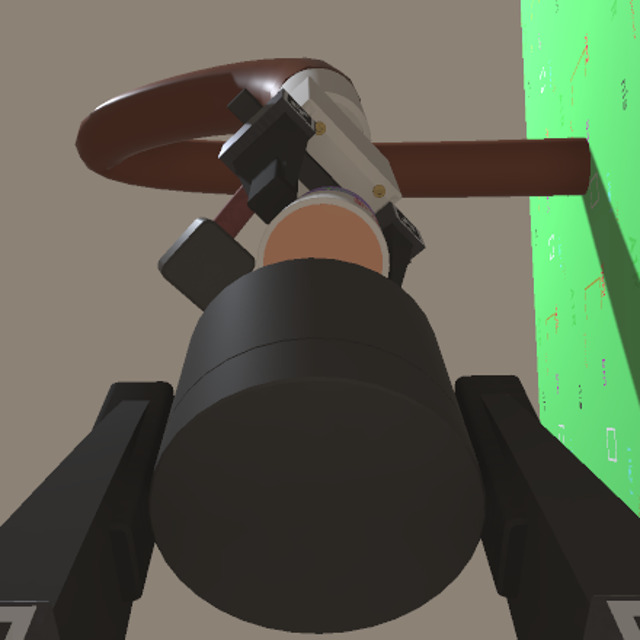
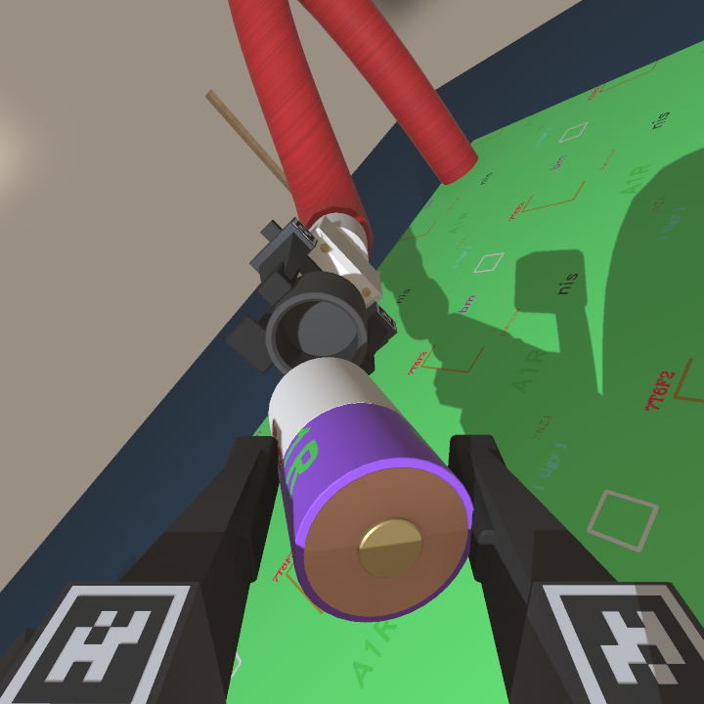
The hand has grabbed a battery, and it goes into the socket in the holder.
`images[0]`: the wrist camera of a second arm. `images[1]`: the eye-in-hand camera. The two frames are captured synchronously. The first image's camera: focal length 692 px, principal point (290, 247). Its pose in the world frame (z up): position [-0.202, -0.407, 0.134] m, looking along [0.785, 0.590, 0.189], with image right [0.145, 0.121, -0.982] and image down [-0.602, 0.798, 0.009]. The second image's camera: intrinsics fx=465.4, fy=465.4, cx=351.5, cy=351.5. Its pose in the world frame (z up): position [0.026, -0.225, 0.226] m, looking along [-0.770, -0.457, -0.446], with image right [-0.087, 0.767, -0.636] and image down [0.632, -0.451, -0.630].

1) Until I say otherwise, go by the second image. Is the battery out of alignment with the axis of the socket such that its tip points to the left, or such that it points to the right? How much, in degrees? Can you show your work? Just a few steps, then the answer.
Tip at (325, 410)
50 mm back along its center line: (371, 508)
If it were straight, that would be at (307, 544)
The difference has a component of 55.9 px to the right
At about 5.08 px/mm, that's 55.9 / 5.08 = 11.0 mm
Its tail end leans asin(11.0 / 50) = 13° that way, so its tip points to the left
Answer: left, 13°
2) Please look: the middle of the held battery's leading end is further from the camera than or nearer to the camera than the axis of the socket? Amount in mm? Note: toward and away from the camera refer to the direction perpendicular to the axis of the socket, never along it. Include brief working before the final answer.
Tip at (325, 410), socket at (316, 341)
Gap along the axis ≈ 57.6 mm
Pushed straight in, it lands at (334, 335)
Its miss has a component of 9.3 px nearer to the camera
Scale that way ≈ 2.25 px/mm
Offset = 9.3 / 2.25 = 4.1 mm
Answer: nearer, 4.1 mm
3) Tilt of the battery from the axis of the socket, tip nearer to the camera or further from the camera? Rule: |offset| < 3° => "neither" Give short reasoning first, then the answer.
Tip at (325, 410)
50 mm back along its center line: (371, 508)
If it were straight, that would be at (307, 544)
The difference has a component of 36.9 px nearer to the camera
At about 3.87 px/mm, that's 36.9 / 3.87 = 9.5 mm
Its tail end leans asin(9.5 / 50) = 11° that way, so its tip points further from the camera
Answer: further
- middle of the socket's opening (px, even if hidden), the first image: (312, 370)
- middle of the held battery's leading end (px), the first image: (322, 263)
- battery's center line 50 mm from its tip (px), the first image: (329, 239)
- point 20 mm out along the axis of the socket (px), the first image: (311, 312)
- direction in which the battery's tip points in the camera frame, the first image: [-0.09, 0.13, -0.99]
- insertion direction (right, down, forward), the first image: [-0.02, 0.41, -0.91]
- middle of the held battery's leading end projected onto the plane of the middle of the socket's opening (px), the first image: (331, 406)
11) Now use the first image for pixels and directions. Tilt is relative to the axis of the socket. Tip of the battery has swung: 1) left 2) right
1
